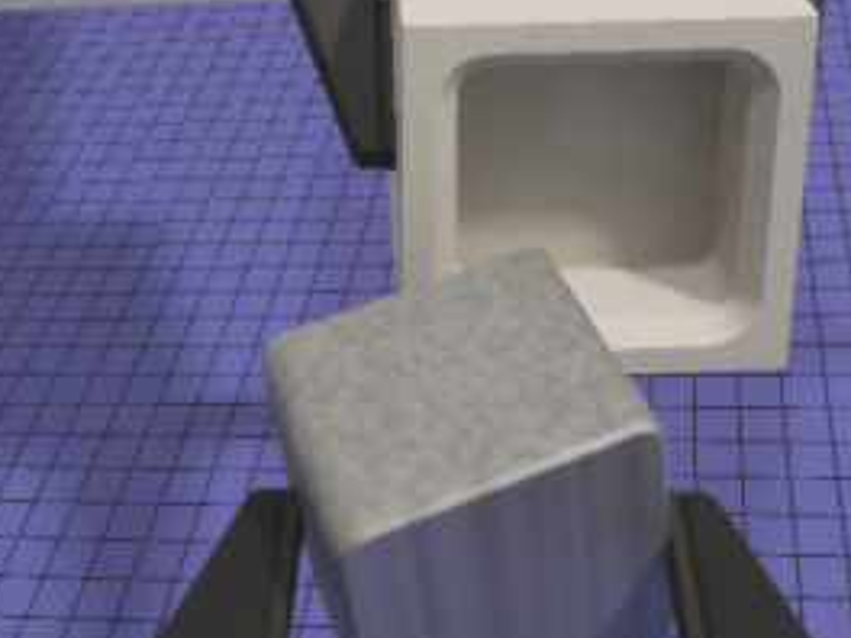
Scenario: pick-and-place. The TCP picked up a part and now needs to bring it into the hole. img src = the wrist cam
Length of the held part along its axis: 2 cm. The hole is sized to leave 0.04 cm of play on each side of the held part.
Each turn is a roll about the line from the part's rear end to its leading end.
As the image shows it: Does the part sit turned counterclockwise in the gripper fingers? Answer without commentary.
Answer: Yes
